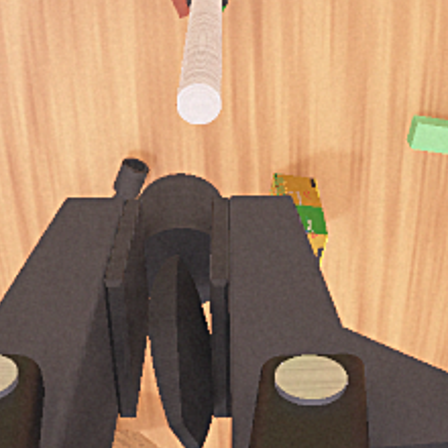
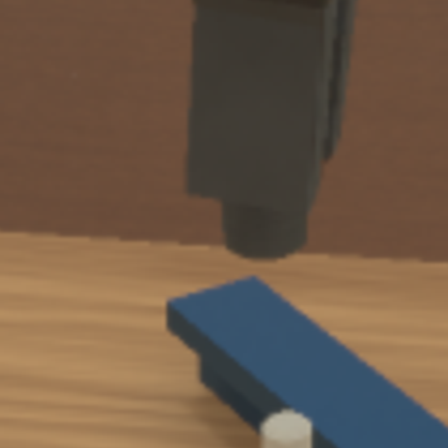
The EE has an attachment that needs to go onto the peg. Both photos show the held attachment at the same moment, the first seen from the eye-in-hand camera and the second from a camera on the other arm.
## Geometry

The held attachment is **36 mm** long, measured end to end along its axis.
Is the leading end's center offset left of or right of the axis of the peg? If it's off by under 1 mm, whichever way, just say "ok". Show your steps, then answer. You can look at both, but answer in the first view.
Leading end at [180, 211], peg at [198, 106]
Gap along the axis ≈ 26.3 mm
Pushed straight on, it lands at [189, 122]
Its miss has a component of 8.3 px left
Scale that way ≈ 6.53 px/mm
Offset = 8.3 / 6.53 = 1.3 mm
Final answer: left
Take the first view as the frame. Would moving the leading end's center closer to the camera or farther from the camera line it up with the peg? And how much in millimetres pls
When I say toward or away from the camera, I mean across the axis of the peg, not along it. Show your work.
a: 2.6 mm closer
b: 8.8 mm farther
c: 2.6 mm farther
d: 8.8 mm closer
The first view: leading end at [180, 211], peg at [198, 106]
The second view: leading end at [266, 240], peg at [286, 420]
Let g be the gap along the axis, d the offset away from the first view's camera, and s the offset to the right in the first view
s ≈ -1.3 mm
In the first view it looks 12.9 mm out along the axis: 0.4 g + 0.92 d + 0.01 s = 12.9
In the second view it looks 23.4 mm out along the axis: 0.85 g + 0.16 d - 0.5 s = 23.4
Solving: g = 26.3 mm, d = 2.6 mm
Final answer: a
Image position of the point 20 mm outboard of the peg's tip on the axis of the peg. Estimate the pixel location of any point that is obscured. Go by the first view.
[194, 168]
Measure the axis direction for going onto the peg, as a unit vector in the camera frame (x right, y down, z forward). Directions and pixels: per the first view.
[-0.01, -0.49, 0.87]
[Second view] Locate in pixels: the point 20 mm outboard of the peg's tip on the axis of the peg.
[284, 290]
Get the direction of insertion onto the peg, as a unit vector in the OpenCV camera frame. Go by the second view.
[-0.03, 0.85, 0.52]
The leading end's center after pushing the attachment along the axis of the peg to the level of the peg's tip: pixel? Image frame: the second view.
[270, 413]
